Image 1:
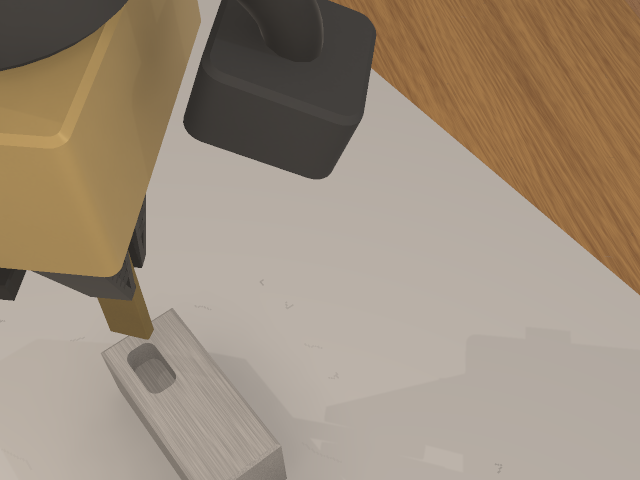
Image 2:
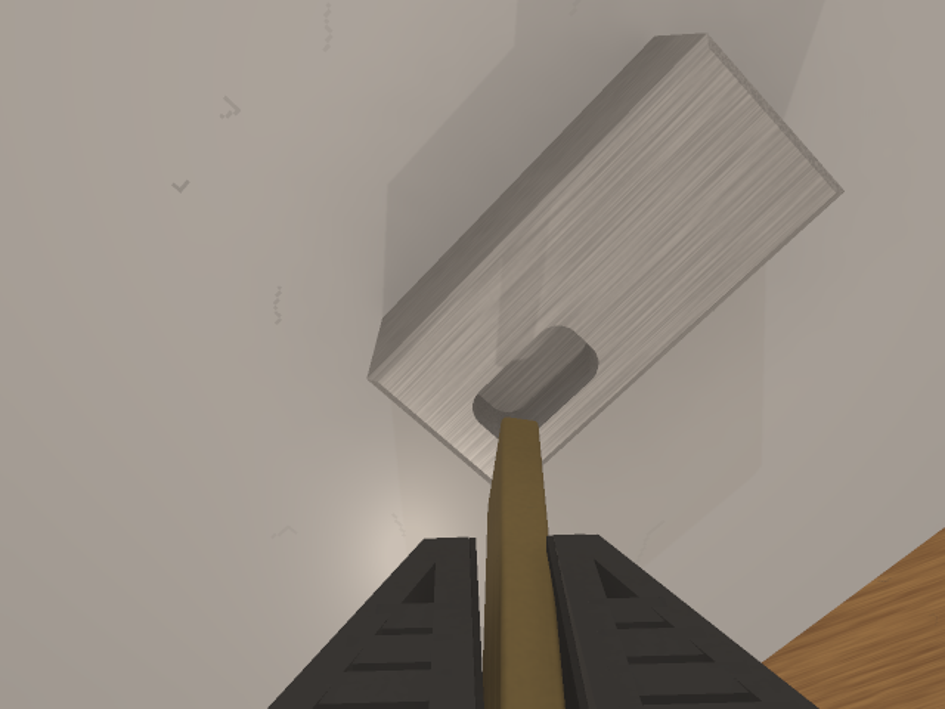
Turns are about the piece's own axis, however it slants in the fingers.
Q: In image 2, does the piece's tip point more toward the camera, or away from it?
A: away
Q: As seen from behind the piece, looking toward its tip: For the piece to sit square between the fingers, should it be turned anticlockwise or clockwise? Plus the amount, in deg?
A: anticlockwise, 8.5 degrees
